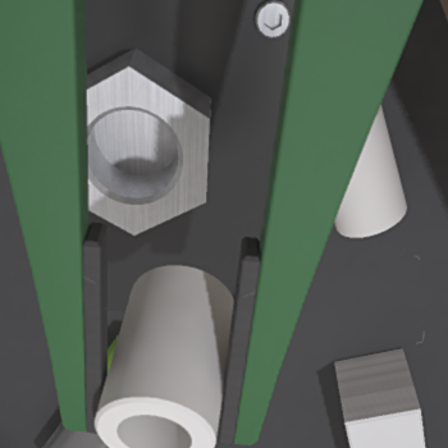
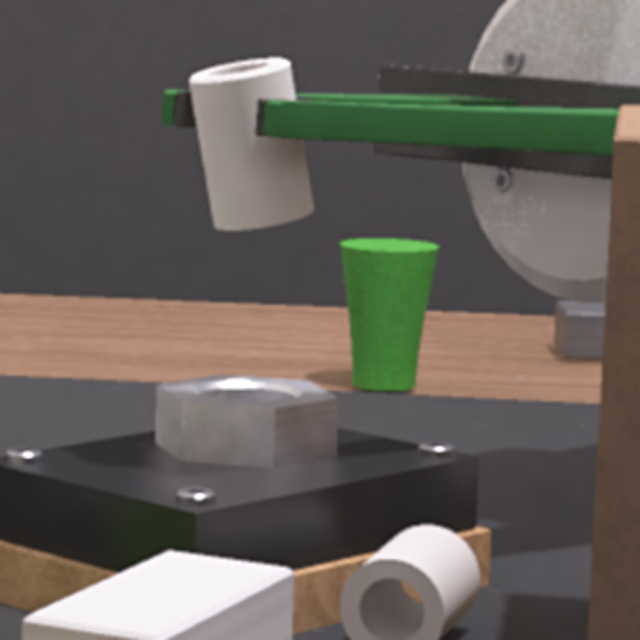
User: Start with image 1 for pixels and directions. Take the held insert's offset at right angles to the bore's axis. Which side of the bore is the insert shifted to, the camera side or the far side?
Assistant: The far side, 8 mm.
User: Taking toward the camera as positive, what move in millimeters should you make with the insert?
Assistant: 8 mm
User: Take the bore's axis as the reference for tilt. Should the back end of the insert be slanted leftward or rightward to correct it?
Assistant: It should be slanted rightward.
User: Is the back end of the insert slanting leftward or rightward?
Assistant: It slants leftward.
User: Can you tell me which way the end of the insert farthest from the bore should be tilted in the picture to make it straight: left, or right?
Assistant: Right
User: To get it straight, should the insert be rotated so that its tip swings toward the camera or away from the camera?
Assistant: Away from the camera
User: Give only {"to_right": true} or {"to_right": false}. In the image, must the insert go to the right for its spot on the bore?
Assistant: {"to_right": false}
